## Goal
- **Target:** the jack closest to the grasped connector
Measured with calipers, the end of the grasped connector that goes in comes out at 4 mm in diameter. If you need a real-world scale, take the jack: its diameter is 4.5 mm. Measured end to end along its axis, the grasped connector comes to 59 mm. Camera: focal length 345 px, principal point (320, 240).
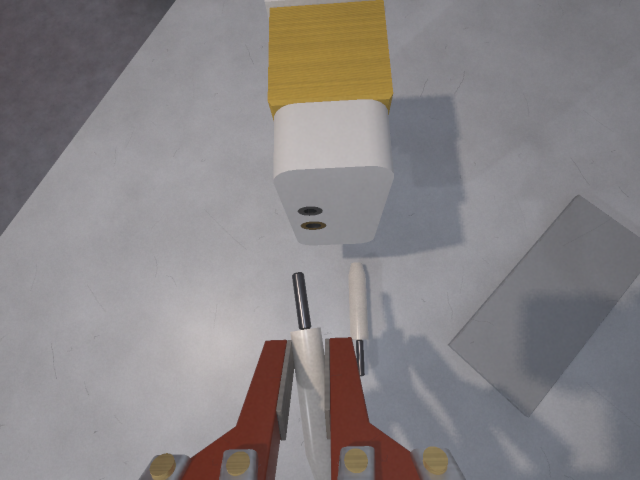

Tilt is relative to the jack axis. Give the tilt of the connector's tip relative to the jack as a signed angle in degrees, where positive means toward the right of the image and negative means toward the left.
-7°
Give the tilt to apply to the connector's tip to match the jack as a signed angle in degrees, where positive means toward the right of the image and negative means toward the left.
+7°
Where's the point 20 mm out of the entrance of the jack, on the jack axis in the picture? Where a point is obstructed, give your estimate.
(311, 268)
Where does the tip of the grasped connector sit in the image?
(297, 272)
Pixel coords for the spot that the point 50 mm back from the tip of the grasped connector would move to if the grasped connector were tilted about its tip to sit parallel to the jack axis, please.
(299, 446)
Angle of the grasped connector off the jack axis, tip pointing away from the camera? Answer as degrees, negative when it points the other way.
-2
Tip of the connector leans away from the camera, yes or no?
No
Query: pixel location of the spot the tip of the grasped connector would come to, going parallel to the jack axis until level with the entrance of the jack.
(297, 211)
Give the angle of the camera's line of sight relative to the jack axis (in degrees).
69°
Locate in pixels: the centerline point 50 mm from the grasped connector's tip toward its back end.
(320, 442)
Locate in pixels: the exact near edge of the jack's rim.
(310, 208)
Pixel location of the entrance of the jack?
(310, 211)
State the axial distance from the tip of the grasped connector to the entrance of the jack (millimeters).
21.4 mm
